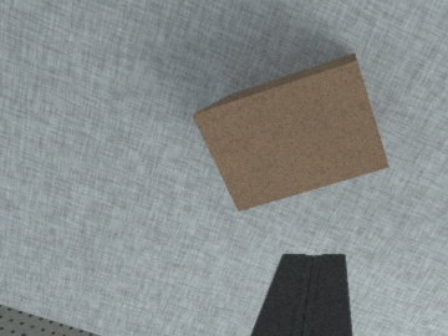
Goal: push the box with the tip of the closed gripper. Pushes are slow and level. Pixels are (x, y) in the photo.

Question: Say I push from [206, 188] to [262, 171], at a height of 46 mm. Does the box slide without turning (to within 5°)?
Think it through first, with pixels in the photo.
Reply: In the photo, it goes mostly right.
The center of mass is at [300, 127]. Projected to the push's height, it's at [297, 132].
The push's line passes below the center of mass.
Pushing right, below the center of mass, turns it counterclockwise.
Answer: No
